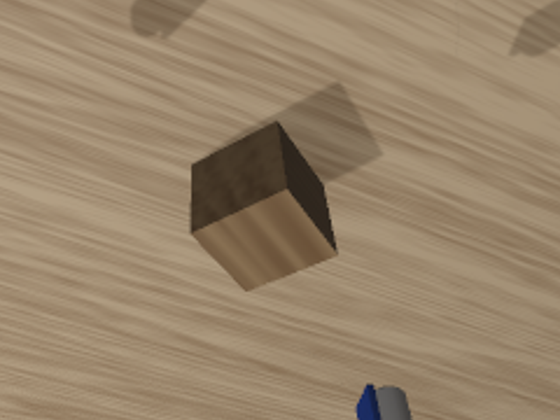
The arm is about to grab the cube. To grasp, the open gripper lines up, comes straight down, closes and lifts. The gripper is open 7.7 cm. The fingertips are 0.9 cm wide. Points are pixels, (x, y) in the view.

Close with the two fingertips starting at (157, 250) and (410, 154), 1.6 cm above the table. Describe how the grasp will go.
It's held firmly, and lifts cleanly.
